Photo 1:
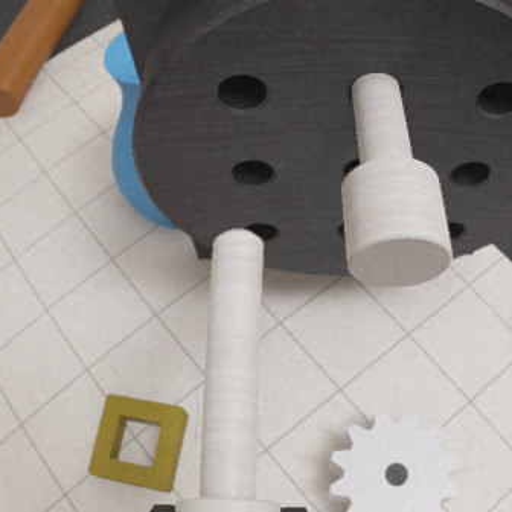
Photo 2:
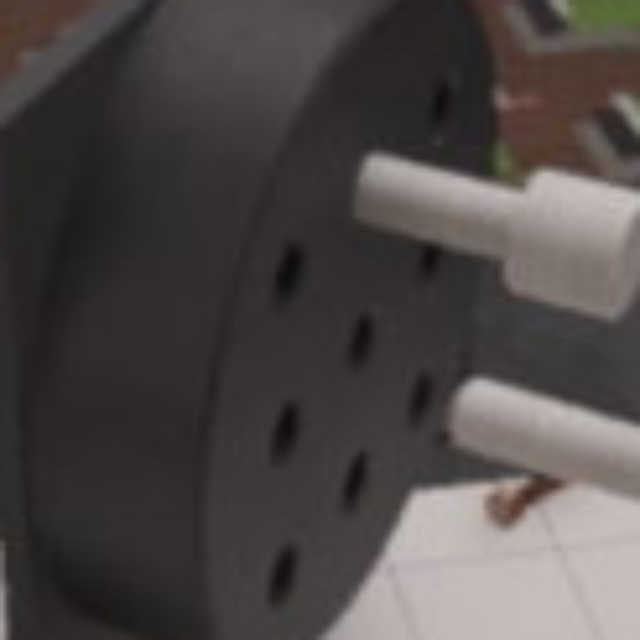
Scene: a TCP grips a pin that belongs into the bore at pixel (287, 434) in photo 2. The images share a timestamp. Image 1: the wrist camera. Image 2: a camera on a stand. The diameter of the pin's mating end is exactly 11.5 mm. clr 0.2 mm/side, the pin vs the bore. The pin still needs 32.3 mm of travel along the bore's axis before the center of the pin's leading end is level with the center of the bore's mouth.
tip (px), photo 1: (238, 237)
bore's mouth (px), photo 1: (252, 175)
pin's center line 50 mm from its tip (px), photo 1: (229, 452)
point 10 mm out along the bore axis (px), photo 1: (251, 203)
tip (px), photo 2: (458, 408)
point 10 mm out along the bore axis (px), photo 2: (338, 450)
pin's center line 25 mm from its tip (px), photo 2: (595, 452)
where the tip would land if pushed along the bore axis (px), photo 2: (285, 358)
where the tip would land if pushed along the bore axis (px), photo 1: (242, 136)
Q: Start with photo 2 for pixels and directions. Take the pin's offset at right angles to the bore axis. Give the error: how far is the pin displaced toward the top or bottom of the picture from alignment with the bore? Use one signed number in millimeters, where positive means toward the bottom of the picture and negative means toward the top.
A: -12.5 mm
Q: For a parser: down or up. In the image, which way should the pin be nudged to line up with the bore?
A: down
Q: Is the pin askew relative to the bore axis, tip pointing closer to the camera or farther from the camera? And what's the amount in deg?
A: farther, 2 deg
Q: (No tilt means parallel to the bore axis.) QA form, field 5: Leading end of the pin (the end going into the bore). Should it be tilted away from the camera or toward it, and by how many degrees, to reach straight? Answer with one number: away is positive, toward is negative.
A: -2°
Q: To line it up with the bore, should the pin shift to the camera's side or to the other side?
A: the other side
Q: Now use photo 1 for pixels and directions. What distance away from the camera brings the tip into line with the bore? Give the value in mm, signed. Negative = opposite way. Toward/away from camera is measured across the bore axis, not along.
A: 16.5
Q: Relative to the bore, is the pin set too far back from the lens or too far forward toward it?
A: Too far forward toward the lens, 16.5 mm.
